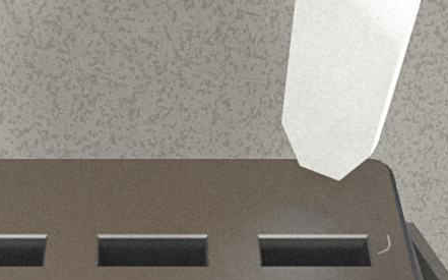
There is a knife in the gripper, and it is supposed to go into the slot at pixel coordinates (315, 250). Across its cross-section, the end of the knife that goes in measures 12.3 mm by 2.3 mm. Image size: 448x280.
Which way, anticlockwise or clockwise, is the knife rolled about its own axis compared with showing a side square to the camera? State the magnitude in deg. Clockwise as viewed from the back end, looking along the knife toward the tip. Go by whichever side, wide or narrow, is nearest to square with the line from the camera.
Clockwise, 14°
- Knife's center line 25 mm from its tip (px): [350, 28]

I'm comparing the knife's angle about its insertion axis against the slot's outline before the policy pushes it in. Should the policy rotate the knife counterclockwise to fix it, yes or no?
Yes.
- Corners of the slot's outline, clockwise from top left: [259, 236], [366, 236], [372, 265], [262, 265]
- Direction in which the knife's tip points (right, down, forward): [0.07, 0.44, 0.89]
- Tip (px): [321, 169]

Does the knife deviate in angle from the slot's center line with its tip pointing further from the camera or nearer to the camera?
Further

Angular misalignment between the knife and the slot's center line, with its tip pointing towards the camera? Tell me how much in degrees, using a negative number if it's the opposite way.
-8
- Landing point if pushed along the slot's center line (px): [314, 195]

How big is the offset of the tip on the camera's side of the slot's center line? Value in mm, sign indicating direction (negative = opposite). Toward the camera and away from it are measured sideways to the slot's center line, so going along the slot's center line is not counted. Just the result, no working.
-10.0
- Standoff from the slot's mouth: 5.2 mm

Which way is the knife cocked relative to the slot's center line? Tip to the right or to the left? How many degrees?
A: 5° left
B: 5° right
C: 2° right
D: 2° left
C

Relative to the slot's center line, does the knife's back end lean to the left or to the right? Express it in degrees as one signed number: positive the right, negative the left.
-2
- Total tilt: 8°
